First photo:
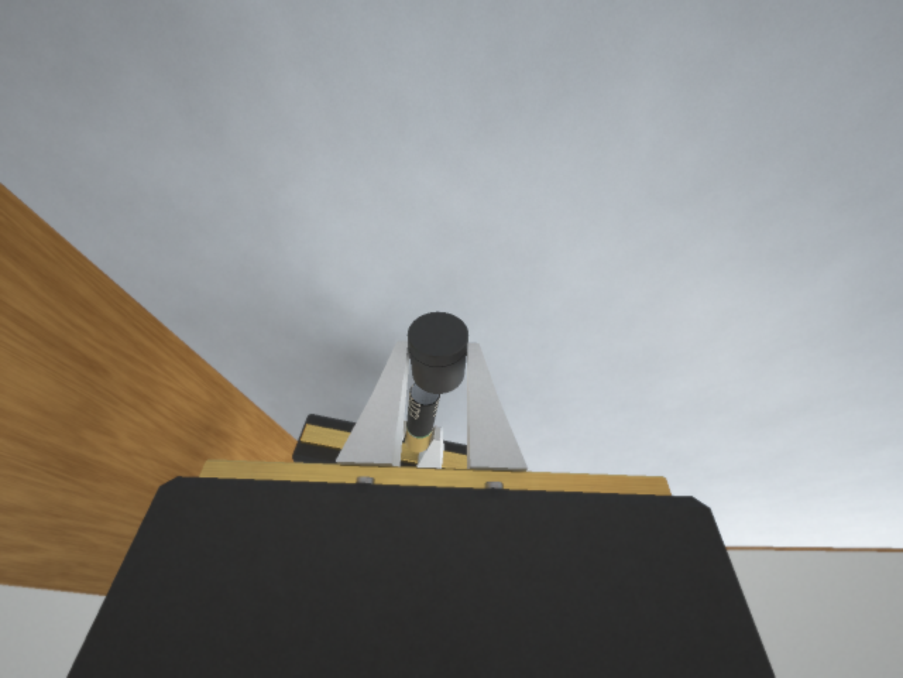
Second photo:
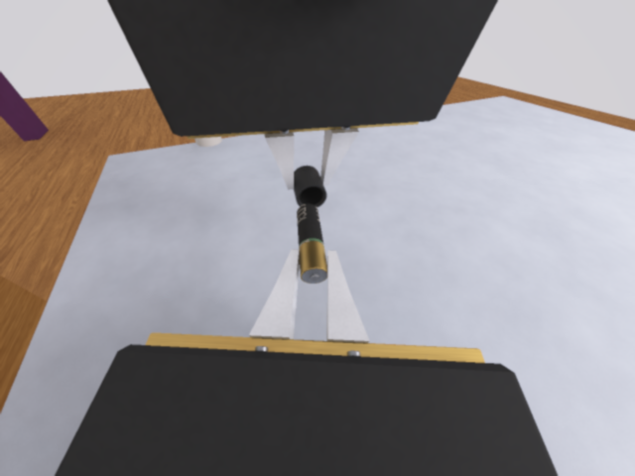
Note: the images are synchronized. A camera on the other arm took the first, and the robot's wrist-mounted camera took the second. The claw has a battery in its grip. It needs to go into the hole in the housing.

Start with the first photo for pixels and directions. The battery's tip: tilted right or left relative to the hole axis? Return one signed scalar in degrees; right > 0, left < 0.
+7

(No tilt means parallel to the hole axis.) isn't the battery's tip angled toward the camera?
no
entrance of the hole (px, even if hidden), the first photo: (438, 371)
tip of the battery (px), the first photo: (425, 392)
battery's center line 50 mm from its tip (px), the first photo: (417, 440)
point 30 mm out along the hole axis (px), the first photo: (438, 405)
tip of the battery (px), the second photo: (307, 212)
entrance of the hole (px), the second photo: (311, 197)
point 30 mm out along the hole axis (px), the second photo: (321, 228)
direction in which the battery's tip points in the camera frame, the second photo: [-0.08, -0.73, 0.68]
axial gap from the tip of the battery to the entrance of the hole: 1.55 cm
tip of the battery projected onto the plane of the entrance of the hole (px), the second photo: (303, 197)
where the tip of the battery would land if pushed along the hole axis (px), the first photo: (423, 373)

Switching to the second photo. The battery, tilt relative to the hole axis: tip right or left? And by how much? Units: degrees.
right, 6 degrees
